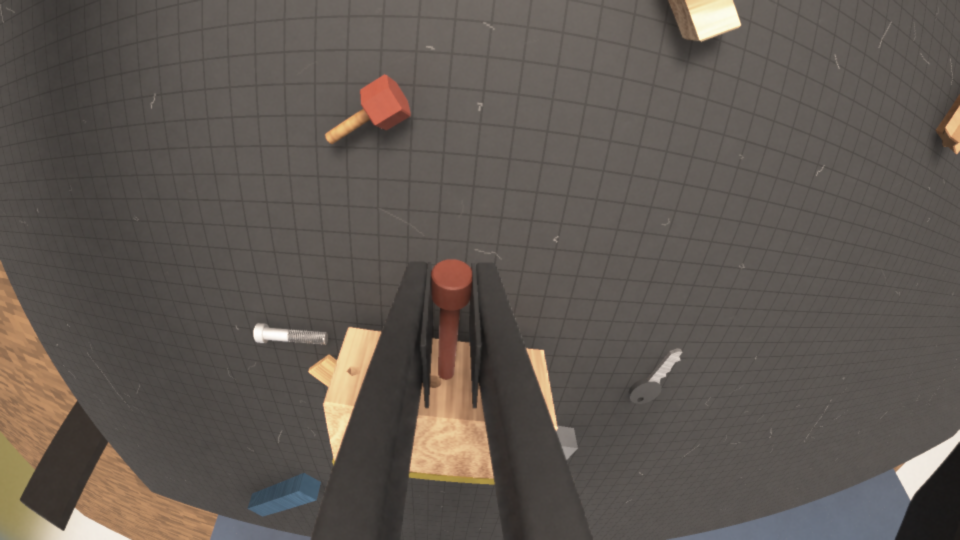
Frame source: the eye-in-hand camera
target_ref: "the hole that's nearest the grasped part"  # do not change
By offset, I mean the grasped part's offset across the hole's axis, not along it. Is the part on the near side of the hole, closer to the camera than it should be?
No
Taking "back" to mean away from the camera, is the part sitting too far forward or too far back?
too far back
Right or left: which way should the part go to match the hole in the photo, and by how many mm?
Left, 4.3 mm
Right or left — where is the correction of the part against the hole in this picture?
Left
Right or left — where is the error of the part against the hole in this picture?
Right
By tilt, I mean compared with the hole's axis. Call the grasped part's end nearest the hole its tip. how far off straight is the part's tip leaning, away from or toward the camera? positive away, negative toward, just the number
+13.2°
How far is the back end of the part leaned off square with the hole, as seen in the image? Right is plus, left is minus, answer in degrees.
-3.1°
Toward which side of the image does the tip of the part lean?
Right
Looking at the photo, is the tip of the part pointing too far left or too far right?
It's pointing too far right.
